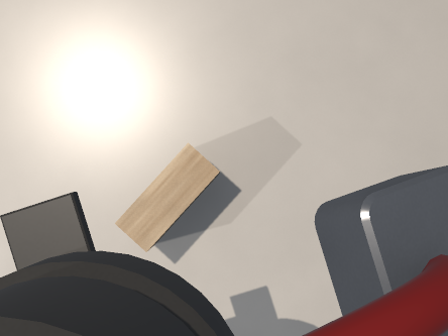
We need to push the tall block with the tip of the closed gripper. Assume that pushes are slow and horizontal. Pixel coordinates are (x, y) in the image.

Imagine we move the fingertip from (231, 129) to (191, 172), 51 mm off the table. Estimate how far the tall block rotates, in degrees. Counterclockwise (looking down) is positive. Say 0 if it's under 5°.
0
